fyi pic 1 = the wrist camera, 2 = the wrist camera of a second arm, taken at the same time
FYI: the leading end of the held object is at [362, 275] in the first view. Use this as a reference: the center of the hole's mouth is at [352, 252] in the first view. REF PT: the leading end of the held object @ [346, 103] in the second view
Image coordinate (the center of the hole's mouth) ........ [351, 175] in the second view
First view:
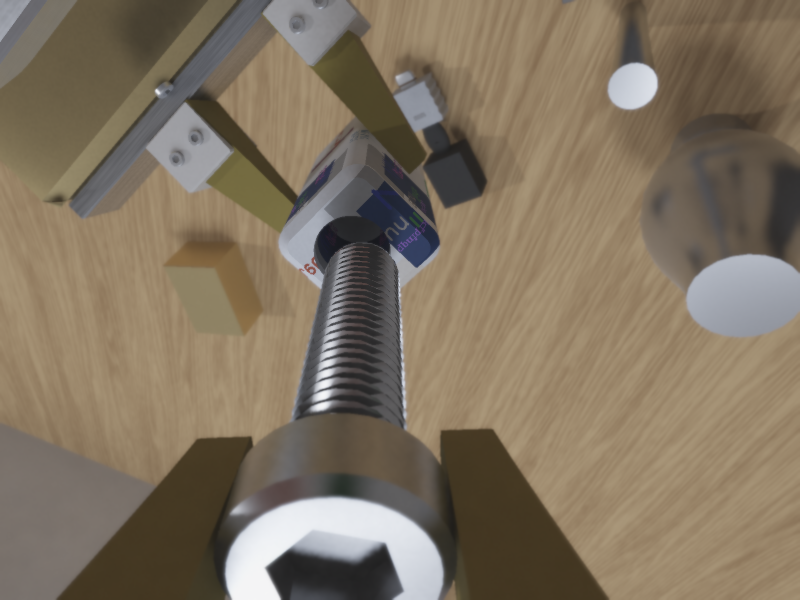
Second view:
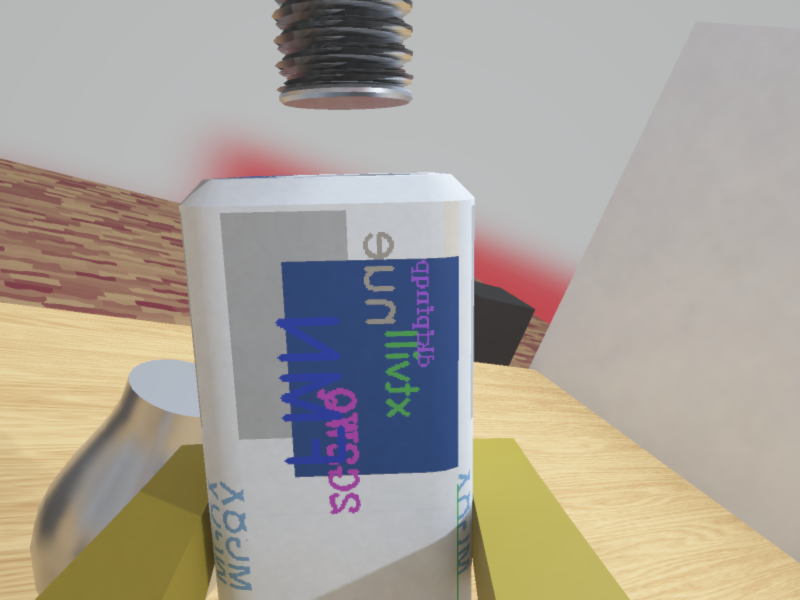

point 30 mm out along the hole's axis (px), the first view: [343, 314]
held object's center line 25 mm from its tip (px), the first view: [357, 332]
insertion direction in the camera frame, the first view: [-0.02, -0.44, 0.90]
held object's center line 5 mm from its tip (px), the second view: [345, 57]
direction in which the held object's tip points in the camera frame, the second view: [0.02, 0.98, 0.22]
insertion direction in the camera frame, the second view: [0.02, 0.98, 0.22]
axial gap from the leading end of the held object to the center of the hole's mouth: 8.1 mm
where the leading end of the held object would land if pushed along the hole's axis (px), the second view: [349, 174]
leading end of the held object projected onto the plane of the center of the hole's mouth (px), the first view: [363, 260]
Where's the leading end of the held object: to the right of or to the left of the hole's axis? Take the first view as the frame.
right
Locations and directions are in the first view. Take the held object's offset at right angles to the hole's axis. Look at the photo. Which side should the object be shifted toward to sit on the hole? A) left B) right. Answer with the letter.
A
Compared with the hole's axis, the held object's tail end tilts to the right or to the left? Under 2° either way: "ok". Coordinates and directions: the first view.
ok
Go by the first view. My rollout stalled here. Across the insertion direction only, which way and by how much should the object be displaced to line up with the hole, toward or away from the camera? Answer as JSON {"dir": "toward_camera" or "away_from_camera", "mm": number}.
{"dir": "toward_camera", "mm": 1.7}
